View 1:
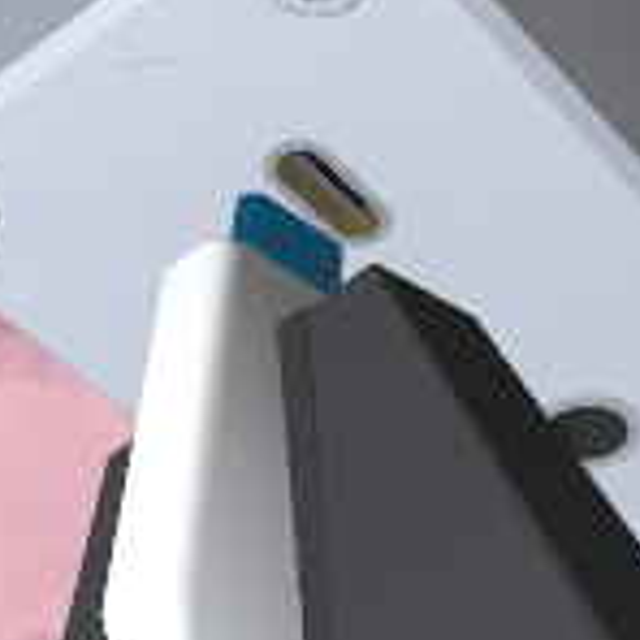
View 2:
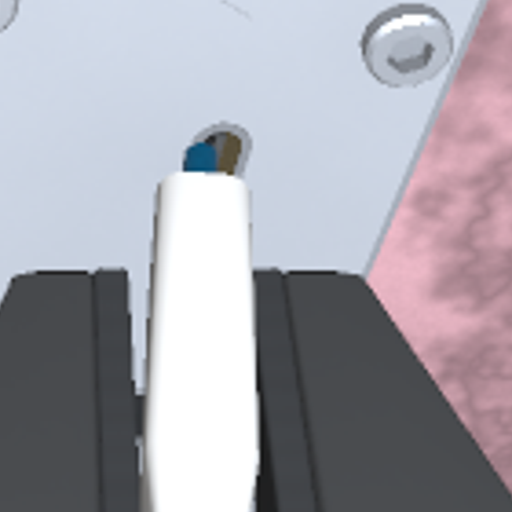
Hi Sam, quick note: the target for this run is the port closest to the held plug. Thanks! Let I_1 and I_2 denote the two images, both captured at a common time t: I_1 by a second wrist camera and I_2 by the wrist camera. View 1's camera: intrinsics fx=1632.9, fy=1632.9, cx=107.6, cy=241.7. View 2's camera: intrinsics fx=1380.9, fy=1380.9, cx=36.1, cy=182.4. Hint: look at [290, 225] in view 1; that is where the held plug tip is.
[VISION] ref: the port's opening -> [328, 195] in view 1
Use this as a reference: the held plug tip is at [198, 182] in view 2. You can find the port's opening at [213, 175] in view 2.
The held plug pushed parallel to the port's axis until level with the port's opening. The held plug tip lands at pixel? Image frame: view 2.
[193, 158]

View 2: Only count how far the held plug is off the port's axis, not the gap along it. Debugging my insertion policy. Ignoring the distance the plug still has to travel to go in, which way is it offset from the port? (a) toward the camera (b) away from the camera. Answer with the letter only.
a

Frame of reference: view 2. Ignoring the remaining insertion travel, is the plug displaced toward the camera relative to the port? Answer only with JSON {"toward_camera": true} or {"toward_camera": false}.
{"toward_camera": true}

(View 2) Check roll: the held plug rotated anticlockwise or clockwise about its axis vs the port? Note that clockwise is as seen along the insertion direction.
anticlockwise

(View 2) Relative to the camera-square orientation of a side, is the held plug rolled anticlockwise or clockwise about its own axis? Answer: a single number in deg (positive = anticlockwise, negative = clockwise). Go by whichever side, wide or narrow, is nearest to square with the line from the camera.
-4

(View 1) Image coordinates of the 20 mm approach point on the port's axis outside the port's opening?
[329, 430]

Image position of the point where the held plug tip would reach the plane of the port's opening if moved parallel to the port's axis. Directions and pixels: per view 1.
[291, 195]

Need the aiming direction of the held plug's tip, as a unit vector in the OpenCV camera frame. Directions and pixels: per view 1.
[0.16, -0.74, 0.65]

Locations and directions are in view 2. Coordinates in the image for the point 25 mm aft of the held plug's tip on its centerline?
[195, 444]

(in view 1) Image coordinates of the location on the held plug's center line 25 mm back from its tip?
[250, 566]

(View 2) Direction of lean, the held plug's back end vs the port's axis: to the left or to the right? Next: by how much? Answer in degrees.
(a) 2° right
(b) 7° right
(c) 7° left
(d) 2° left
c

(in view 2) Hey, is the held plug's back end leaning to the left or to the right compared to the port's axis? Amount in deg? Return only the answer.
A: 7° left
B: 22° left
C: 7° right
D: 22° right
A

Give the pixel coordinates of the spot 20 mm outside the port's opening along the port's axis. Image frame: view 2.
[247, 367]

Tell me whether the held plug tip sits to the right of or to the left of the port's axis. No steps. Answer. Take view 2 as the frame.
left
